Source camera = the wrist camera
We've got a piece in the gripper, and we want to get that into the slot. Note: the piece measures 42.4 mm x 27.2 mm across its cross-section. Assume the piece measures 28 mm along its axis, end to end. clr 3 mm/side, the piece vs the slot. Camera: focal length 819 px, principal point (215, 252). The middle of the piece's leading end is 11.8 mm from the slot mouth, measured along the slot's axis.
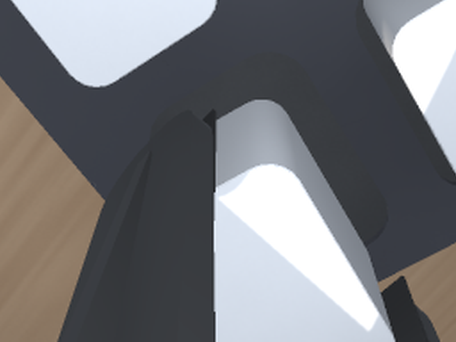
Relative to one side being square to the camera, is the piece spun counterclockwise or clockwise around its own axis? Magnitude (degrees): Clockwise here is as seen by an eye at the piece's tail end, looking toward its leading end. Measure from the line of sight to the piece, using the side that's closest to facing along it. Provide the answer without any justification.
Counterclockwise, 25 degrees
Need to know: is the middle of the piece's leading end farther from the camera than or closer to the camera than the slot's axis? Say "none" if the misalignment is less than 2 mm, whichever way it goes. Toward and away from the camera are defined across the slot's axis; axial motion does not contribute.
none
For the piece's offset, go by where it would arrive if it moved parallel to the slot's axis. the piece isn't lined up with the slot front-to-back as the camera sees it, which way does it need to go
forward, toward the camera
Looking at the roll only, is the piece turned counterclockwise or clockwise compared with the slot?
Clockwise
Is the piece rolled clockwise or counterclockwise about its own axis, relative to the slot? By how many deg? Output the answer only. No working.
Clockwise, 2 degrees
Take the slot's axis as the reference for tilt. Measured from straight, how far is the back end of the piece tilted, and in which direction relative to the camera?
4°, toward the camera
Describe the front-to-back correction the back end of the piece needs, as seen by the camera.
Leaning away from the camera
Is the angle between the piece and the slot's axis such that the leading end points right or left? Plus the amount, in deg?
Right, 1 degree
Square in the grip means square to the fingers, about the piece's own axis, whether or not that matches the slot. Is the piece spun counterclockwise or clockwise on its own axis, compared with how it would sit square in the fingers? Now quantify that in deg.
Clockwise, 16 degrees
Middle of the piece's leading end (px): (263, 218)
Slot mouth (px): (273, 180)
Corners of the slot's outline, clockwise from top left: (132, 129), (283, 34), (402, 227), (264, 299)
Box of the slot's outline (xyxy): [132, 34, 402, 299]
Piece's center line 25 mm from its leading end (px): (270, 290)
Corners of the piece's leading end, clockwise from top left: (140, 162), (272, 88), (378, 270), (256, 328)
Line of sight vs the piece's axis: 28 degrees
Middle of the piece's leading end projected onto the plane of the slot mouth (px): (259, 187)
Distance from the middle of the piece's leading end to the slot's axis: 3 mm
